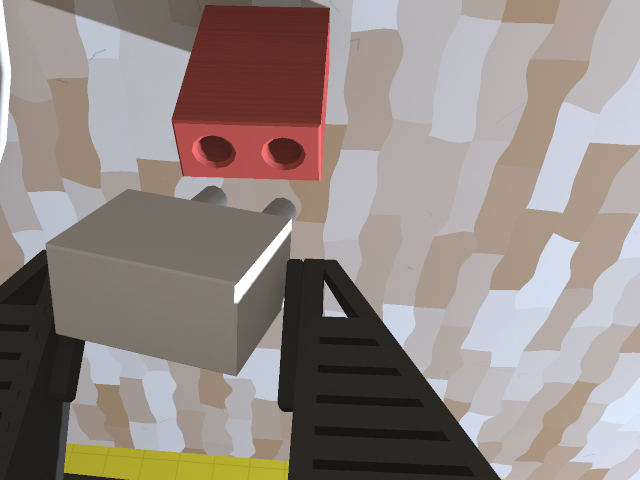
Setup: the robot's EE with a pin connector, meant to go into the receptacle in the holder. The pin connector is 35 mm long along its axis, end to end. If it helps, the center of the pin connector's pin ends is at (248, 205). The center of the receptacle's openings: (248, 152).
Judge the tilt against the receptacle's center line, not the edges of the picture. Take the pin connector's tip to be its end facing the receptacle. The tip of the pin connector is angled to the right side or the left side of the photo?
It is angled to the right side.
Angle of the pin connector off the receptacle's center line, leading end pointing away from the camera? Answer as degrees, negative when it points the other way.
20
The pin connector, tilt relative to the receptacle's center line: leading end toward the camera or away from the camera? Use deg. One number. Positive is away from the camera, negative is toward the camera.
20
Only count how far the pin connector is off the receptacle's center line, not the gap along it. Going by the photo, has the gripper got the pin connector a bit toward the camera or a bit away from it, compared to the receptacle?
A bit away from the camera, 1.5 mm.
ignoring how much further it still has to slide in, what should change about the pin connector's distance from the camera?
make it closer
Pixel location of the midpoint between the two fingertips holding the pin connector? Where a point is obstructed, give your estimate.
(191, 259)
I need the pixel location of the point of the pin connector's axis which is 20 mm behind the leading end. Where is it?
(195, 256)
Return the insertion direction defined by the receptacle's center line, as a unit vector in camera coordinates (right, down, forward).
[0.05, -0.75, 0.66]
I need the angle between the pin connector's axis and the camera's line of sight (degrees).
31
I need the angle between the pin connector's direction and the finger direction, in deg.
44
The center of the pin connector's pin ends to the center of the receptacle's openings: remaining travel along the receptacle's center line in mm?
10.8 mm
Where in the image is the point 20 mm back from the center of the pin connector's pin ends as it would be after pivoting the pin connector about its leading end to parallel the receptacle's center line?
(231, 303)
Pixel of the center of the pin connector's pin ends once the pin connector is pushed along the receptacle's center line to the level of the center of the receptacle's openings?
(255, 160)
